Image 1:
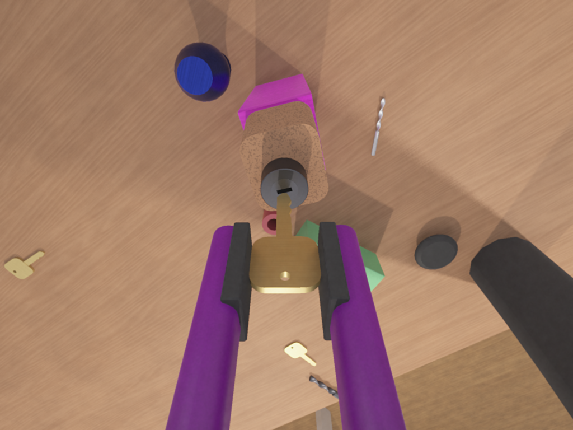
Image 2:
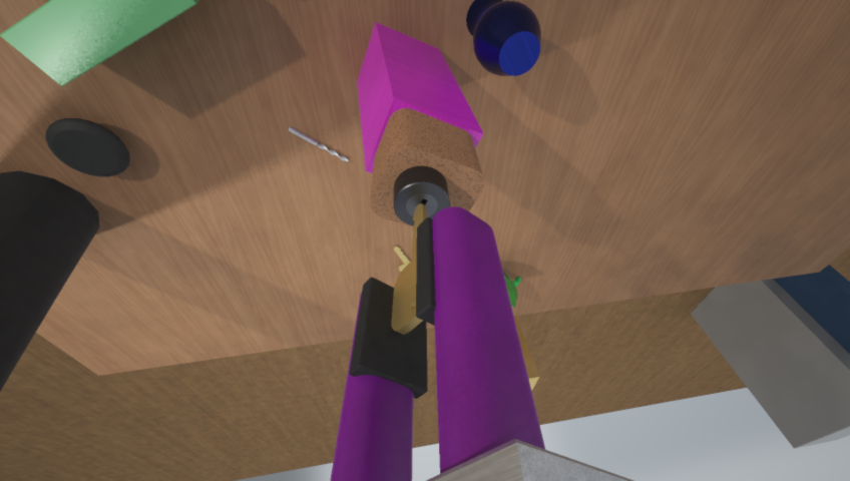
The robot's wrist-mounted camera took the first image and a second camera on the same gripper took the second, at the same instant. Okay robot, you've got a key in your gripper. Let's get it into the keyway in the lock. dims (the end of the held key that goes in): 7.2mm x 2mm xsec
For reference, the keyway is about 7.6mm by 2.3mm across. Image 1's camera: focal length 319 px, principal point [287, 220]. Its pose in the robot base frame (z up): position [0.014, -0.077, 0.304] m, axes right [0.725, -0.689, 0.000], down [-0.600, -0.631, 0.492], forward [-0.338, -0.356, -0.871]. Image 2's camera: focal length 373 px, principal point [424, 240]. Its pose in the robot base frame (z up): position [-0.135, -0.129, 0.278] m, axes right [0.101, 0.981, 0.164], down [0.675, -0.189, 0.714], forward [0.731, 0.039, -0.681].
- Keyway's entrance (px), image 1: [284, 190]
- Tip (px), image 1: [284, 194]
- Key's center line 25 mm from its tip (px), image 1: [284, 229]
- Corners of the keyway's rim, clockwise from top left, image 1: [276, 190], [291, 187], [292, 191], [277, 194]
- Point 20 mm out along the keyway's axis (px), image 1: [285, 214]
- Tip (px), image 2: [419, 206]
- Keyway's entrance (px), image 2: [421, 206]
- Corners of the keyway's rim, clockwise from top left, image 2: [422, 198], [428, 200], [420, 213], [415, 212]
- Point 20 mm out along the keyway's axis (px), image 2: [424, 239]
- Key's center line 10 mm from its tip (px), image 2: [419, 221]
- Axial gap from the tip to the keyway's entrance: 1 mm
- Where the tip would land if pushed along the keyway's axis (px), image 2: [419, 204]
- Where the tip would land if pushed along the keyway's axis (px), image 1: [284, 193]
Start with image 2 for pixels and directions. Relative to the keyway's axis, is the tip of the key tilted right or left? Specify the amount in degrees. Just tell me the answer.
2 degrees right
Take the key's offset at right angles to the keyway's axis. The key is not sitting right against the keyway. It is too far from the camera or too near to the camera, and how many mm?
Too near to the camera, by 1 mm.
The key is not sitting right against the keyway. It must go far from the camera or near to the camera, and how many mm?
Far from the camera, by 1 mm.
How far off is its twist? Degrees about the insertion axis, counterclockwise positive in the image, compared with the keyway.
-14
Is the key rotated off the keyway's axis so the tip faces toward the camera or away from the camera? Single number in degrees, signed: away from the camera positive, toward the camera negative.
3
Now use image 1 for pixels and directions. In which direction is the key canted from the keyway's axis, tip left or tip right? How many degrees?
1 degree right
